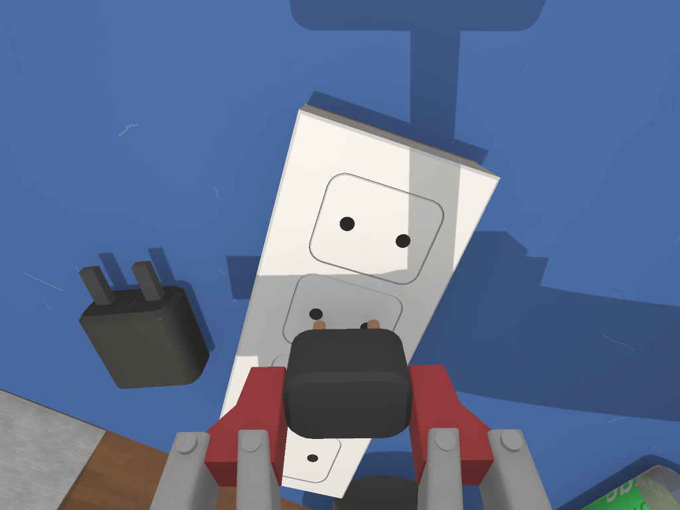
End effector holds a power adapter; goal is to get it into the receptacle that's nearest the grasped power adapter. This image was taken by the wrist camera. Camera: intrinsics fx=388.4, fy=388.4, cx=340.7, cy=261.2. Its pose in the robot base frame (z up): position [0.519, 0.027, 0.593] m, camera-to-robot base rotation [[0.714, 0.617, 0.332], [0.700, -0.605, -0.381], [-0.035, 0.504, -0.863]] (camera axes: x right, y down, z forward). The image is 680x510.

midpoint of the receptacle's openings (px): (341, 321)
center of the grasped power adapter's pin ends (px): (346, 324)
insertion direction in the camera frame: [0.00, -0.42, 0.91]
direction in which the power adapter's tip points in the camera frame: [0.00, -0.42, 0.91]
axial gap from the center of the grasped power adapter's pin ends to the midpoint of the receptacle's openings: 1.1 mm
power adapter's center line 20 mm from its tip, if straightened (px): (346, 360)
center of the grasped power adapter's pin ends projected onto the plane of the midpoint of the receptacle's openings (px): (346, 322)

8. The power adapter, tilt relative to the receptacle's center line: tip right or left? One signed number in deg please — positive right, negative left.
0

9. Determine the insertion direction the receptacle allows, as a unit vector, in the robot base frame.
[0.05, -0.09, -0.99]

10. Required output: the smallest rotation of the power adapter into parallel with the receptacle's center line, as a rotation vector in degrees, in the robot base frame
[0, 0, 0]

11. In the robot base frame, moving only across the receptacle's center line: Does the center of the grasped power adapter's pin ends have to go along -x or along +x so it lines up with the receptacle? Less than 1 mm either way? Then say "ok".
-x

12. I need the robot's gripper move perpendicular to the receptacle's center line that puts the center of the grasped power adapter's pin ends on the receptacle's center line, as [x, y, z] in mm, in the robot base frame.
[-1.5, -0.8, 0.0]

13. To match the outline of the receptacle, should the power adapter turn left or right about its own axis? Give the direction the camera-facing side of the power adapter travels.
right

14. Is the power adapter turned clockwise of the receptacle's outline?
No.
